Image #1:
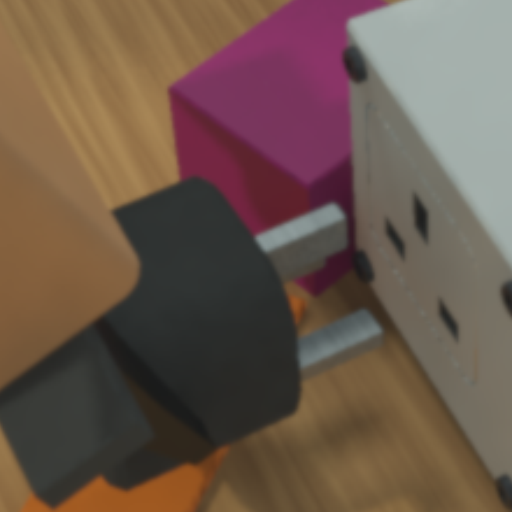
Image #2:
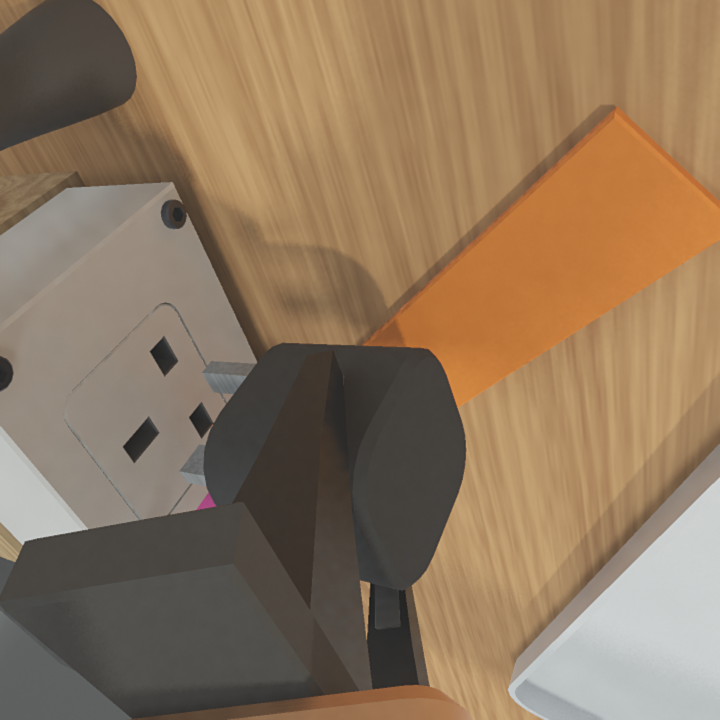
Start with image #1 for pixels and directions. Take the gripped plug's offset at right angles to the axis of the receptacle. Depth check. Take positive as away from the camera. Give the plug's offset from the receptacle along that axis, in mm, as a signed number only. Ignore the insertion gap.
+2.5

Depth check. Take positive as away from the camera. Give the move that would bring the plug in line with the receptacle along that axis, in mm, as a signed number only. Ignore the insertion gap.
-2.5

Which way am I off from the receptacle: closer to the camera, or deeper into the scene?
Deeper into the scene.

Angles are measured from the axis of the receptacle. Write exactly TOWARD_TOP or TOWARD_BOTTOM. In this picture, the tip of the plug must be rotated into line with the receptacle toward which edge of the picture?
TOWARD_BOTTOM

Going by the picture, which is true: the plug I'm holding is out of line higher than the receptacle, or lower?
higher

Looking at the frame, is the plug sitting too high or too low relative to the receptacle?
Too high

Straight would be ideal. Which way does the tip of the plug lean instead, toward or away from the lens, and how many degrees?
Away from the lens, 2°

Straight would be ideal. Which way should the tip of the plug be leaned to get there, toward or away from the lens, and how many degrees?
Toward the lens, 2°
